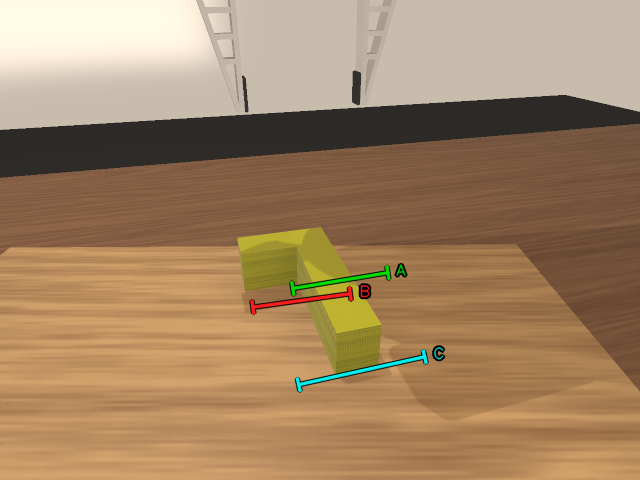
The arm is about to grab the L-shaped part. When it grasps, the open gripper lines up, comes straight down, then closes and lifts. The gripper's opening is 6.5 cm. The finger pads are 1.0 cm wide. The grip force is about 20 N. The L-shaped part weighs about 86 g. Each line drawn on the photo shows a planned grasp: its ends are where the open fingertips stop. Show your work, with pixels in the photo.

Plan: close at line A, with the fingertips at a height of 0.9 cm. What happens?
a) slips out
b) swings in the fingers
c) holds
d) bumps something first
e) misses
Open fingertips: (292, 288) and (387, 272)
Way in: clear.
The fingers overlap it by 1.9 cm from their tips.
Width at the pads: 2.2 cm
Once gripped, the pads press on it head-on.
Weight: about 86 g
Center of mass: (311, 281), 0.7 cm horizontally from the middle of where it's gripped
The pads can hold that.
Answer: c
